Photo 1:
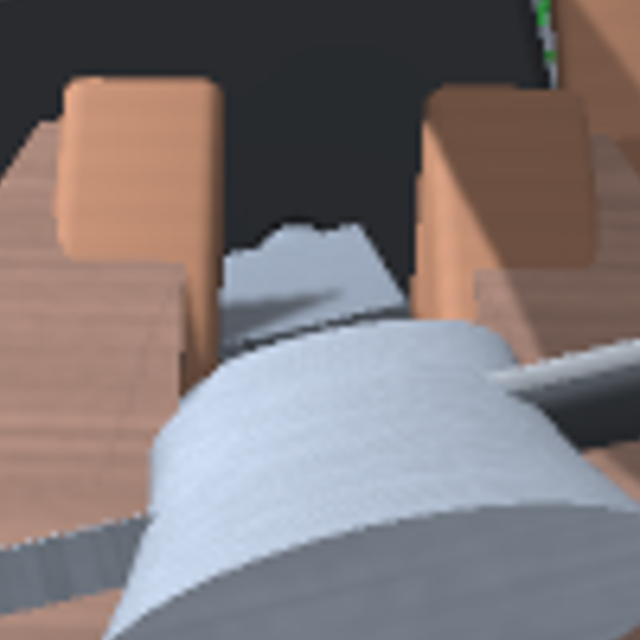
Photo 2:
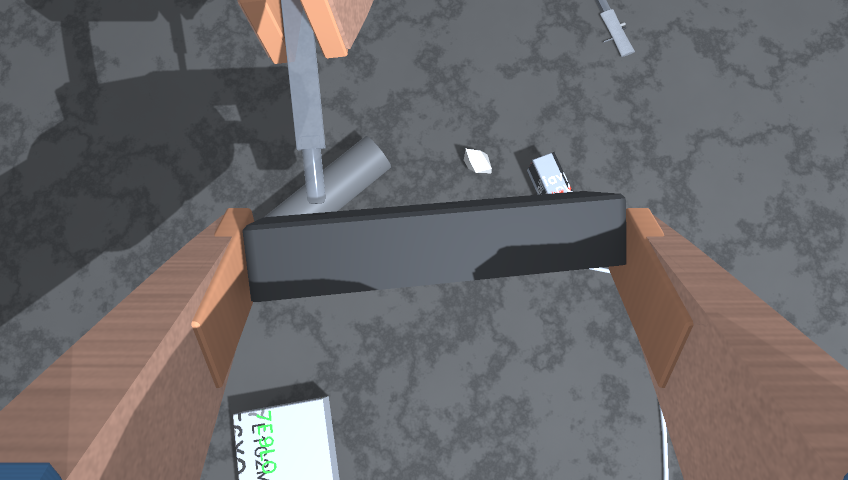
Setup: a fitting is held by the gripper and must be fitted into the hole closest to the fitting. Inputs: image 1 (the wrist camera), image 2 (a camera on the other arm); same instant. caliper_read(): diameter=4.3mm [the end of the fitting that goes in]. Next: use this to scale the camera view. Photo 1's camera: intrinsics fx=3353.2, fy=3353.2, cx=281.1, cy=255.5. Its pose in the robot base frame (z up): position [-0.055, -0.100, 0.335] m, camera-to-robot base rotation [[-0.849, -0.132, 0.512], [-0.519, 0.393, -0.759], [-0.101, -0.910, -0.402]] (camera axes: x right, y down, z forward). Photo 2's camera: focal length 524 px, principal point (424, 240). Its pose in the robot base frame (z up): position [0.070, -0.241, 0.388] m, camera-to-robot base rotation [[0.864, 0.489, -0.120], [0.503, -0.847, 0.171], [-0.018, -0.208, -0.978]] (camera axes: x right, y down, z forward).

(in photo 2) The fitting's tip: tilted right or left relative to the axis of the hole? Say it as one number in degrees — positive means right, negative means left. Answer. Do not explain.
0
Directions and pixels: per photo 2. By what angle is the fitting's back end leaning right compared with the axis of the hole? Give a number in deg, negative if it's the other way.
0
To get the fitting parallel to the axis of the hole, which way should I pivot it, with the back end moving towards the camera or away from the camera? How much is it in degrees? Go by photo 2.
0°
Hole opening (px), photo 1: (296, 264)
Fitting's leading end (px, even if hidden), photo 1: (297, 267)
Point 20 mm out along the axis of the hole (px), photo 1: (304, 296)
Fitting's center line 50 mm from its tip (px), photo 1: (324, 372)
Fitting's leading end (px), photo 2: (316, 203)
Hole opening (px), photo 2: (318, 214)
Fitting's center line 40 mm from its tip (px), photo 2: (299, 28)
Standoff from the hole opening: 3 mm
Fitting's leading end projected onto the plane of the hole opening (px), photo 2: (317, 214)
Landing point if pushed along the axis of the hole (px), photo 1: (296, 264)
